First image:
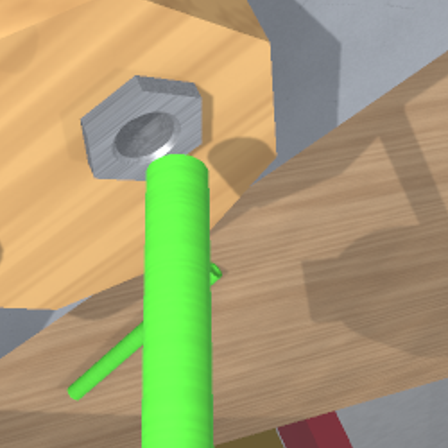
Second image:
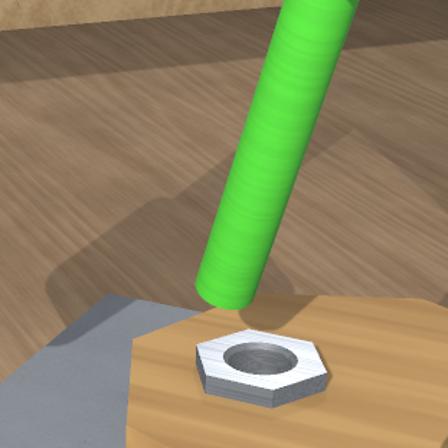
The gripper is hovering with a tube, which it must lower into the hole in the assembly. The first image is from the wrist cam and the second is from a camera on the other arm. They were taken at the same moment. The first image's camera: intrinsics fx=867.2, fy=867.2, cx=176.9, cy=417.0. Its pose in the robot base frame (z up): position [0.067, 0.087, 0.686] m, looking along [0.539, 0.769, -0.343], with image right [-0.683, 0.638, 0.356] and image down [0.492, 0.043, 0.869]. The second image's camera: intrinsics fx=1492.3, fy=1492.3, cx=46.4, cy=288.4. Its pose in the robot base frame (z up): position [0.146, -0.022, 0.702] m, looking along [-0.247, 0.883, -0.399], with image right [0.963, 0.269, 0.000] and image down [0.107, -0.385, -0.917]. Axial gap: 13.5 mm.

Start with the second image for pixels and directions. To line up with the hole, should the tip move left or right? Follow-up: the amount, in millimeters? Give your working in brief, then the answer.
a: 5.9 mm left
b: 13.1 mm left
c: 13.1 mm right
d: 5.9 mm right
Tip at [224, 288], hole at [260, 358]
Gap along the axis ≈ 13.5 mm
Pushed straight in, it lands at [220, 369]
Its miss has a component of 38.9 px left
Scale that way ≈ 6.55 px/mm
Offset = 38.9 / 6.55 = 5.9 mm
Answer: d
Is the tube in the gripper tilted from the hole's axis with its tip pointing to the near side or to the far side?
Far side
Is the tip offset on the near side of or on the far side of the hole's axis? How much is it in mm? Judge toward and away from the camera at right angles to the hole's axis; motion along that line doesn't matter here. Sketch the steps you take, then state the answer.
The second image: tip at [224, 288], hole at [260, 358]
The first image: tip at [177, 175], hole at [146, 139]
Let g be the gap along the axis, d the offset away from the second image's camera, and s the offset to the right in the second image
s ≈ -5.9 mm
In the second image it looks 10.0 mm out along the axis: 0.9 g + 0.44 d + 0.01 s = 10.0
In the first image it looks 1.9 mm across the axis (right is positive): 0.59 d - 0.81 s = 1.9
Solving: g = 13.6 mm, d = -4.9 mm
Answer: 4.9 mm to the near side
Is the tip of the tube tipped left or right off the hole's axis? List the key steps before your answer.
Tip at [224, 288]
30 mm back along its center line: [278, 127]
If it were straight, that would be at [234, 94]
The difference has a component of 45.5 px right
At about 7.28 px/mm, that's 45.5 / 7.28 = 6.2 mm
Its tail end leans asin(6.2 / 30) = 12° that way, so its tip points left
Answer: Left
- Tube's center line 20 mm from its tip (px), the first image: [177, 295]
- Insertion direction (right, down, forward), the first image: [-0.36, -0.87, 0.34]
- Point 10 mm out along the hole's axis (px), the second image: [264, 299]
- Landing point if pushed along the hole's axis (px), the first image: [145, 105]
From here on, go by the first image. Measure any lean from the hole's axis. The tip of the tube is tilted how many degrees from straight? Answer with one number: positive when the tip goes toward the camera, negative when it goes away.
-7°
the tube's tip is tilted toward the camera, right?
no
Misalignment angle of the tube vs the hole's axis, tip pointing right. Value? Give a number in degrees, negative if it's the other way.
20
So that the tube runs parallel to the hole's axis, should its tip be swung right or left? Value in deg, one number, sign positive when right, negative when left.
-20
